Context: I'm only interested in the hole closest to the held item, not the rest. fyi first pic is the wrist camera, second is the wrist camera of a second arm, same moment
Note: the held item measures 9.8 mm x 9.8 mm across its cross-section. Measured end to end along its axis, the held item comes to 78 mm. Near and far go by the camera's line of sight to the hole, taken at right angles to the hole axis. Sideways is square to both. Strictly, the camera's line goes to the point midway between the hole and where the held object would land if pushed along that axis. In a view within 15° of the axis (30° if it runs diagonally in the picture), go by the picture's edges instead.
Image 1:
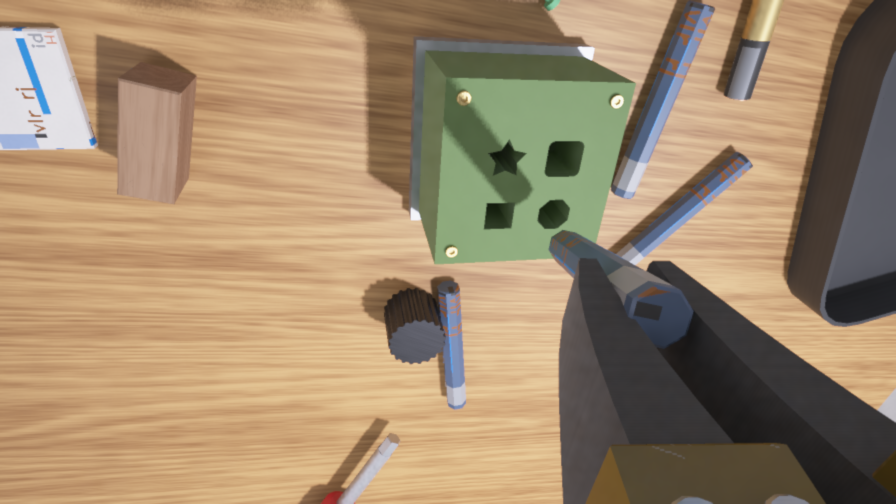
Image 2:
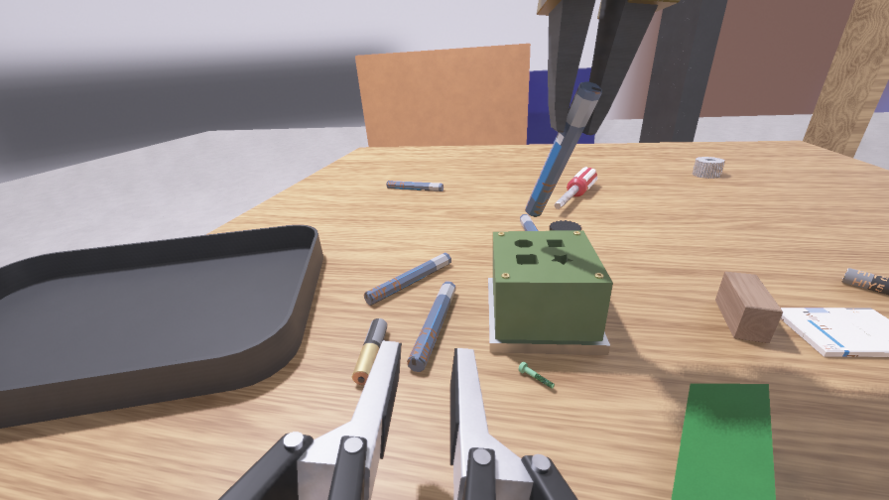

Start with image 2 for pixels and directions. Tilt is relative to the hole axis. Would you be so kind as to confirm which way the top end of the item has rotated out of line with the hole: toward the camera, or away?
Toward

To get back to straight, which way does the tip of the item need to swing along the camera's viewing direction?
Toward the camera

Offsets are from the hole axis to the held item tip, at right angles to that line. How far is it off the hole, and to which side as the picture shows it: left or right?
5 mm to the right

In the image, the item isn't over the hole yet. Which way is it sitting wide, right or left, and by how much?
Right, 5 mm

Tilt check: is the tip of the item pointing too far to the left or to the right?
left

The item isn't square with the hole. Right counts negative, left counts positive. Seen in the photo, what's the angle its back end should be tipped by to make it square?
16°

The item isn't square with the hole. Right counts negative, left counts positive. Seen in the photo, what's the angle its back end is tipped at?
-16°
